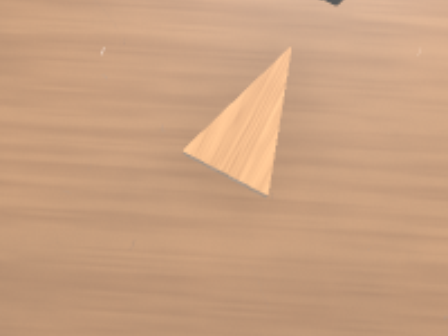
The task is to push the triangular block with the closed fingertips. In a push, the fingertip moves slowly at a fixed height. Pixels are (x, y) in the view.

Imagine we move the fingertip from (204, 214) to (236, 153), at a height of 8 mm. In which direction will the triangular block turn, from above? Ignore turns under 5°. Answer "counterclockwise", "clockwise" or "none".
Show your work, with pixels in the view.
In the view, it goes mostly up.
The center of mass is at (247, 132).
The push's line passes through the center of mass.
Pushing up, through the center of mass, slides it with almost no turn.
Answer: none
